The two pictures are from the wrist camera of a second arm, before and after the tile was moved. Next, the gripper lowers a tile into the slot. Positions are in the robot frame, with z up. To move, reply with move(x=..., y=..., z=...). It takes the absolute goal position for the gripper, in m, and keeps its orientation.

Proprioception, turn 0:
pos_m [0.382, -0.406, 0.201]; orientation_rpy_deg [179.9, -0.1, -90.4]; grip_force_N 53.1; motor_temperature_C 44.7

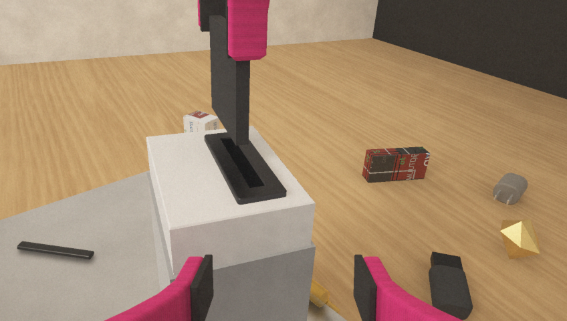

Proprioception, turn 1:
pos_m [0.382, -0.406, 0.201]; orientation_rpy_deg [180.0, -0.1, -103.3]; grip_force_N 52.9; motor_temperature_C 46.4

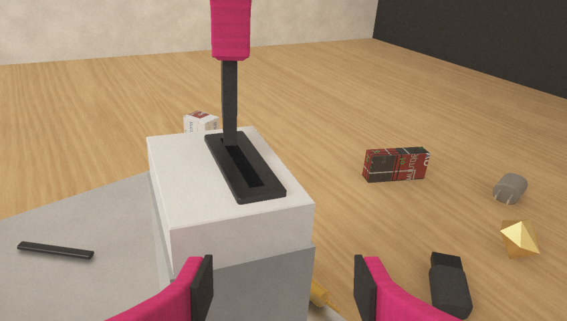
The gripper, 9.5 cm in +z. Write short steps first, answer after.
Now at [0.382, -0.406, 0.201]
Move by [0.000, 0.000, 0.095]
x: 0.382 + 0.000 = 0.382
y: -0.406 + 0.000 = -0.406
z: 0.201 + 0.095 = 0.296
=> move(x=0.382, y=-0.406, z=0.296)
